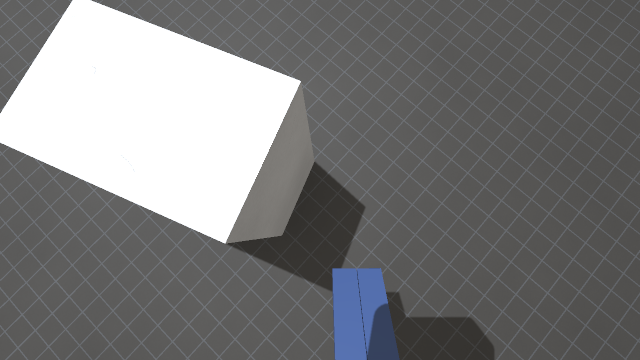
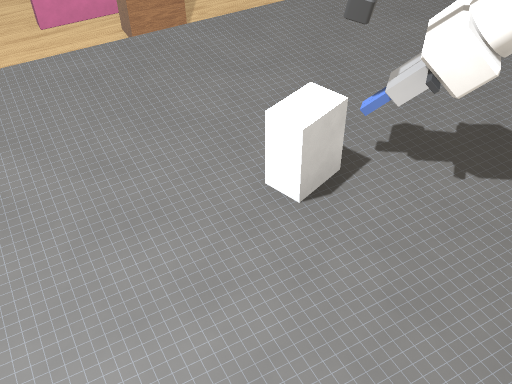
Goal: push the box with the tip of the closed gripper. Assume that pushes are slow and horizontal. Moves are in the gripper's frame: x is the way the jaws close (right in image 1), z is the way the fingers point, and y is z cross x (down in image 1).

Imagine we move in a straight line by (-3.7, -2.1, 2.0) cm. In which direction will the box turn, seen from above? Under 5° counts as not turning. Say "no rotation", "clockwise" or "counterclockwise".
no rotation

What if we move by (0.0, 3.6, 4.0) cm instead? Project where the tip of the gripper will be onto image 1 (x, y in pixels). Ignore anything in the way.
(345, 256)

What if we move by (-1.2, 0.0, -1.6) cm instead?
(321, 321)

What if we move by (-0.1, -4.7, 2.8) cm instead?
(353, 115)

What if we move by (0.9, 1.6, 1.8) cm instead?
(372, 265)
